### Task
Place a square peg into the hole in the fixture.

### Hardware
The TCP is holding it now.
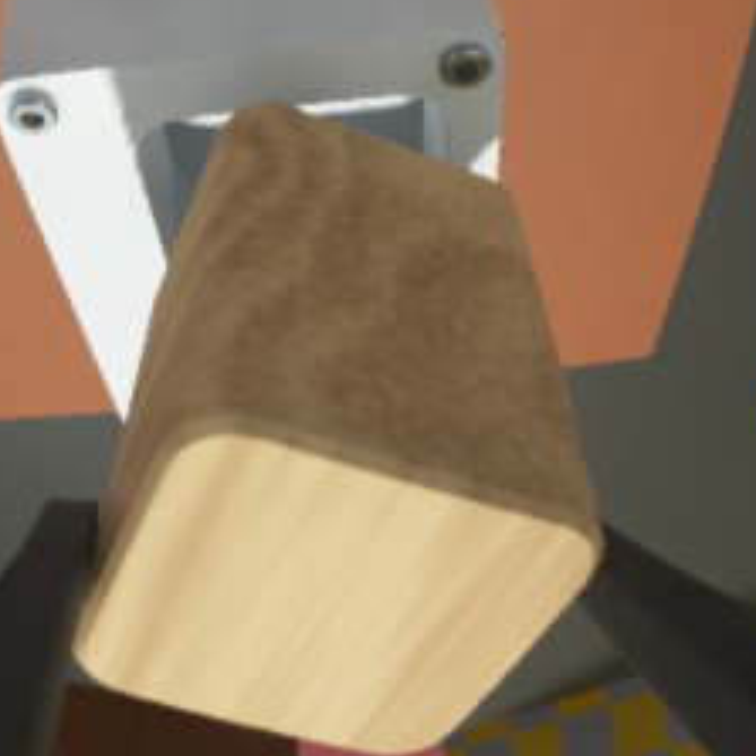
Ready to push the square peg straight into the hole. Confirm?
Not yet. Swing the square peg's back end 3° to the right and 21° away from the viewer, pivoting on its leading end. Roll it 26° anticlockwise, as seen from its back end. Move the square peg 3 mm to the left and 1 mm away from the viewer. Then guide it straight in.
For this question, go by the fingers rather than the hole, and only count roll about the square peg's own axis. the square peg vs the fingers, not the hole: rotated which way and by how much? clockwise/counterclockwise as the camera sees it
clockwise, 18°
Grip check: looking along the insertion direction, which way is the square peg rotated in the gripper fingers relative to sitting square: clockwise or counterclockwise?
Clockwise
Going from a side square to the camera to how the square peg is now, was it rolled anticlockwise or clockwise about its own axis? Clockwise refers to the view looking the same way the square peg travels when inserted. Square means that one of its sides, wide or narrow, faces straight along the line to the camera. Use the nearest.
Clockwise
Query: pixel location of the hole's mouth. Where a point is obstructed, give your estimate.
[301, 210]
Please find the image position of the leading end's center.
[329, 264]
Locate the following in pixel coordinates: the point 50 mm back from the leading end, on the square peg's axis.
[327, 536]
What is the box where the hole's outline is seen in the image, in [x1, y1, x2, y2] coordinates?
[125, 90, 452, 307]
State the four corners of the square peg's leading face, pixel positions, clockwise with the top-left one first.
[242, 93], [522, 194], [401, 407], [150, 327]
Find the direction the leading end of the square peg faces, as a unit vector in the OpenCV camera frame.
[0.11, -0.48, 0.87]
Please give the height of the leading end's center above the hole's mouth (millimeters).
11 mm
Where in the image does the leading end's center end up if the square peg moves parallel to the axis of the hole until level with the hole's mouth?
[323, 203]
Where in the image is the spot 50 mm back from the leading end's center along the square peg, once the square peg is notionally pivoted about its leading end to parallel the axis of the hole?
[361, 618]
